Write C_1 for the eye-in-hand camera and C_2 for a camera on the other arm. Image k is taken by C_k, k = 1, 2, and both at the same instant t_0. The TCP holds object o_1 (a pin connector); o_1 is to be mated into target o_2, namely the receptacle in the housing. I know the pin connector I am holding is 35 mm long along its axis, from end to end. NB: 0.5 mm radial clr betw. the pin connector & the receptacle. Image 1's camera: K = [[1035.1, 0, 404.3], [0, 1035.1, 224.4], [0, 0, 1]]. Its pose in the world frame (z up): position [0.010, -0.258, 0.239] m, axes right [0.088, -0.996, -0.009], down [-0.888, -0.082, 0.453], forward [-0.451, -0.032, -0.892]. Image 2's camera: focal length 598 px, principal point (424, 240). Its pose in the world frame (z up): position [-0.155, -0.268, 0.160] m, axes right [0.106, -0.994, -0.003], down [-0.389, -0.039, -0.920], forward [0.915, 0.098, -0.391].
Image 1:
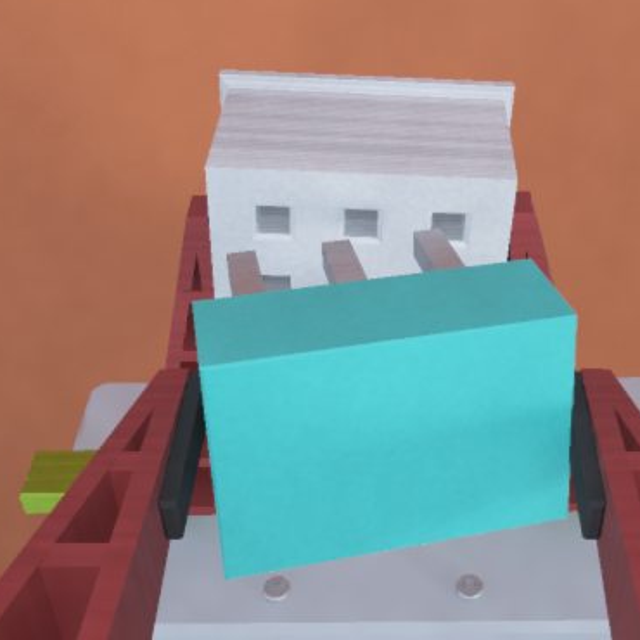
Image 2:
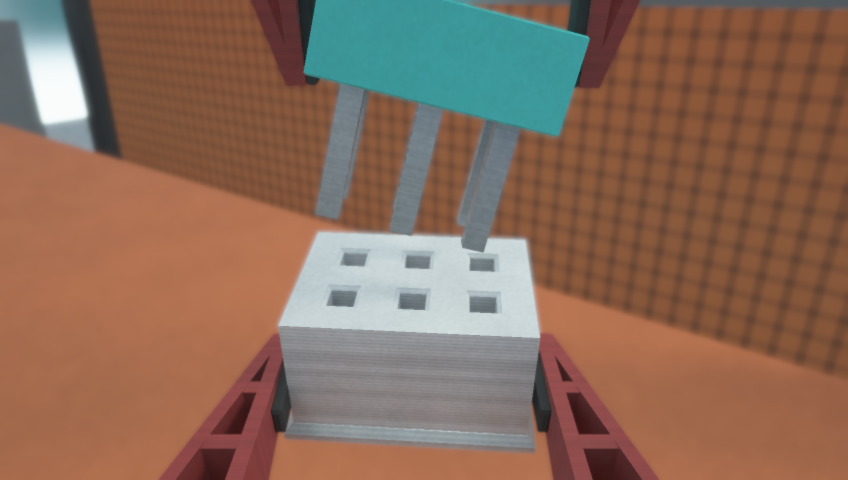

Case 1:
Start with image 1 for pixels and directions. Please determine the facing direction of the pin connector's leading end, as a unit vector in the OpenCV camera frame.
[-0.23, -0.38, 0.90]
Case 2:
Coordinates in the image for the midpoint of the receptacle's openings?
(359, 261)
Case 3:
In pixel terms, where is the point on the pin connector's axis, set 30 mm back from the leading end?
(388, 421)
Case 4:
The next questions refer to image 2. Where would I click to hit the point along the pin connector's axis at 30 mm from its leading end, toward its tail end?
(445, 40)
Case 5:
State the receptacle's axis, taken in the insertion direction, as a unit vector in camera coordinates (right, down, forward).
[0.00, 0.85, 0.52]
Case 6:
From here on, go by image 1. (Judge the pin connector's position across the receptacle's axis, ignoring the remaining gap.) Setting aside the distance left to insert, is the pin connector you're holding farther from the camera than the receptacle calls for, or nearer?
Nearer
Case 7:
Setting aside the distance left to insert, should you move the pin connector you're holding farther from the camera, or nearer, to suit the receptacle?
Farther
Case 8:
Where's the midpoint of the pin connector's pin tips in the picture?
(338, 295)
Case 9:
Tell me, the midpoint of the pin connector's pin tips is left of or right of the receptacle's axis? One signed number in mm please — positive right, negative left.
-3
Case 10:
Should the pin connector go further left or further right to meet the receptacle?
right
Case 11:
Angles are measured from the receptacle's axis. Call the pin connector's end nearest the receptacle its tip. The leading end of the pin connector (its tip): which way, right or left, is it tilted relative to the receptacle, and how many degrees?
Left, 12°
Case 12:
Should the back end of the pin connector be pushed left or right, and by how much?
Left, 12°
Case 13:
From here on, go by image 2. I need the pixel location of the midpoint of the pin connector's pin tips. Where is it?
(401, 219)
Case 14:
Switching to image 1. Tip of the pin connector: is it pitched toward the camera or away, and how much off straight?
Away, 13°
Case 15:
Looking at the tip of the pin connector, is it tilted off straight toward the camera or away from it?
Away
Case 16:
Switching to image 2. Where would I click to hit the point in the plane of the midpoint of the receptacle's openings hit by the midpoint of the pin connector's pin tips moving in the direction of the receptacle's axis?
(402, 269)
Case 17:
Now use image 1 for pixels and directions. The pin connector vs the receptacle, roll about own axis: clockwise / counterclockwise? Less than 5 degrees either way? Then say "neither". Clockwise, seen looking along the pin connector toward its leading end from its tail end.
neither
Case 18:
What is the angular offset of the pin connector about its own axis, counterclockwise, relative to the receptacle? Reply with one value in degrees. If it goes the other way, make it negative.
3
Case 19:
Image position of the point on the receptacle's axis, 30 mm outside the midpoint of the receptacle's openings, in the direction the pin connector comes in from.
(350, 417)
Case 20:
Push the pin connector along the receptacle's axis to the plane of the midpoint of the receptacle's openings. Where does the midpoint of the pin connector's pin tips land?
(342, 246)
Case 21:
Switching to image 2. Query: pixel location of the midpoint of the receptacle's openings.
(415, 278)
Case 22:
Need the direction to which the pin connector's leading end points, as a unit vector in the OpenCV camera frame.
[-0.24, 0.92, 0.32]
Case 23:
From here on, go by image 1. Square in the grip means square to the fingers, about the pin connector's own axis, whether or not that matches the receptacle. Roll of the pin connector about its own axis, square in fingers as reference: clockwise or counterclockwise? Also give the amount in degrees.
Counterclockwise, 1 degree
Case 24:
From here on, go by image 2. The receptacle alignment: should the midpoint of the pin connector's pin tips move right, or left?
Right
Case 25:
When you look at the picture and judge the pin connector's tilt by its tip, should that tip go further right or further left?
The tip should go further right.
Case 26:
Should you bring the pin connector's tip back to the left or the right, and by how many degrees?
The right, 14°
